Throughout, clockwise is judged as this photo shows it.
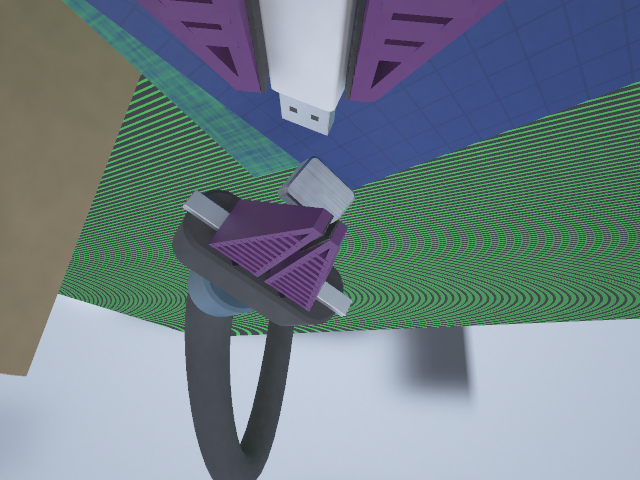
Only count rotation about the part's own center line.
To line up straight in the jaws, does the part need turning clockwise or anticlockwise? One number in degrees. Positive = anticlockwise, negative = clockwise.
+18
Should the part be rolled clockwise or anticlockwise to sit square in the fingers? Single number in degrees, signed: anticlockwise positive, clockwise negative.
+18
